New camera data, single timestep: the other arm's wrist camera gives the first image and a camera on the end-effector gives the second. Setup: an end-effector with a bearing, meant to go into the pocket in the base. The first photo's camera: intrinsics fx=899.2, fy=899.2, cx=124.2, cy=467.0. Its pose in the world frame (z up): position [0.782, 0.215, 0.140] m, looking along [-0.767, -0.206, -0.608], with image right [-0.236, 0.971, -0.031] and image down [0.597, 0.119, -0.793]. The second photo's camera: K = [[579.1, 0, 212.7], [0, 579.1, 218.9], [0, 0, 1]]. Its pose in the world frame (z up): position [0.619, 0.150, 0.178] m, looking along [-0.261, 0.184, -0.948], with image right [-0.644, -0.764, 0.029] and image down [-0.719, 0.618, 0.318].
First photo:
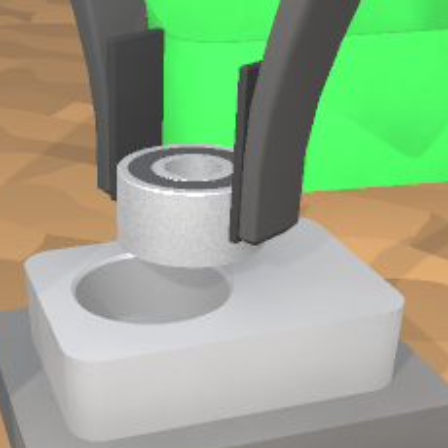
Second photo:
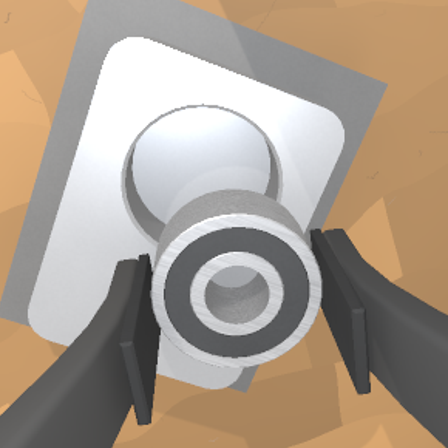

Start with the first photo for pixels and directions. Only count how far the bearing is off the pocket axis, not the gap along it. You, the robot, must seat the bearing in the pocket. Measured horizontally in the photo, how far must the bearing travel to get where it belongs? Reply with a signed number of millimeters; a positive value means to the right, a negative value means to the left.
-9 mm
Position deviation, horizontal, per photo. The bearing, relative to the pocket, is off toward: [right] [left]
Right
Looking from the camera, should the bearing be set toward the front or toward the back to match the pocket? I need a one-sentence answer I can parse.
It should be set toward the front.
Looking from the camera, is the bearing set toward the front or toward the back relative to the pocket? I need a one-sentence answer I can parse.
It is set toward the back.
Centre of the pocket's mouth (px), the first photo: (152, 285)
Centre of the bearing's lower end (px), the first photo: (190, 236)
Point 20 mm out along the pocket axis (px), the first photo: (151, 203)
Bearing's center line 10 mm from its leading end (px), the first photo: (192, 197)
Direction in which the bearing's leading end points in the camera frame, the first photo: [0.01, 0.80, 0.60]
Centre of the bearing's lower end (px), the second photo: (232, 261)
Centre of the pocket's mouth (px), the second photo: (202, 185)
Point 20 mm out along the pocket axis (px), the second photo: (203, 211)
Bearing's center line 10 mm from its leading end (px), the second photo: (234, 280)
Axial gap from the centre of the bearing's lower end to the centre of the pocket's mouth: 5 mm
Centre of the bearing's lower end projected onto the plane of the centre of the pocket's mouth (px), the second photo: (230, 254)
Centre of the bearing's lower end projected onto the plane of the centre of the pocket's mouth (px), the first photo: (190, 255)
